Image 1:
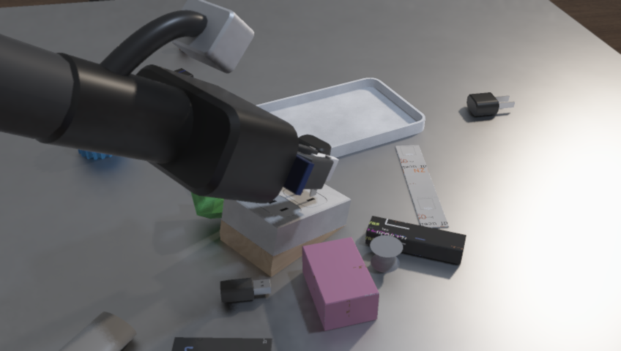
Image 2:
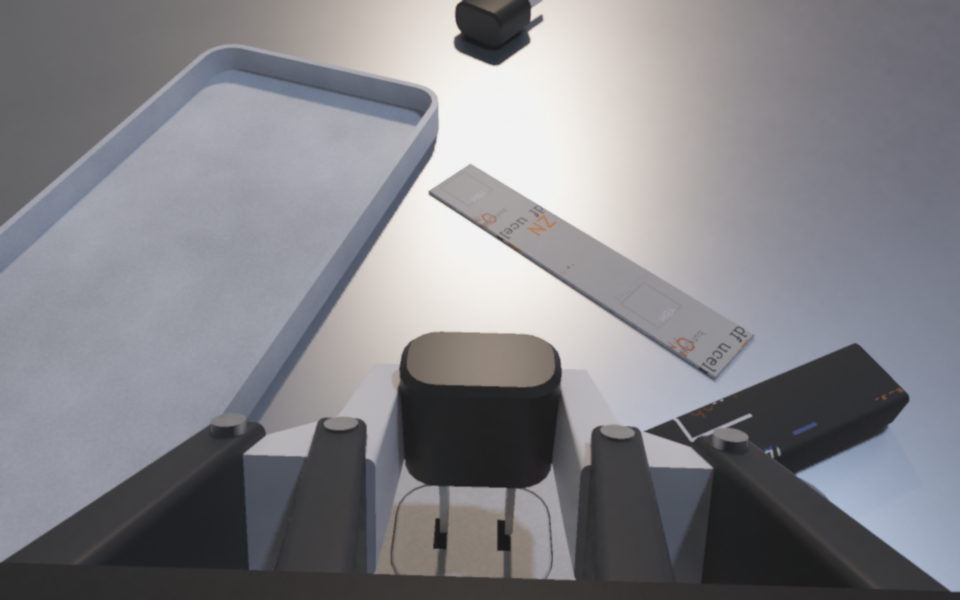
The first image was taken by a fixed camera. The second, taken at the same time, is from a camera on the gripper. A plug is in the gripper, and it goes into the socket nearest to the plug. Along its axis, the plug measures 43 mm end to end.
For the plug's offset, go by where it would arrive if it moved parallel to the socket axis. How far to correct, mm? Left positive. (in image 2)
0.8 mm
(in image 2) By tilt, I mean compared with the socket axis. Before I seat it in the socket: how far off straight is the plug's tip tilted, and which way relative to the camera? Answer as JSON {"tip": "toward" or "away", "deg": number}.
{"tip": "away", "deg": 2}
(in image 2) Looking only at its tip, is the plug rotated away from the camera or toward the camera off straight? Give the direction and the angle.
Away from the camera, 2°
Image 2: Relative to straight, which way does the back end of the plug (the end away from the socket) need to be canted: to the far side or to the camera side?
Far side
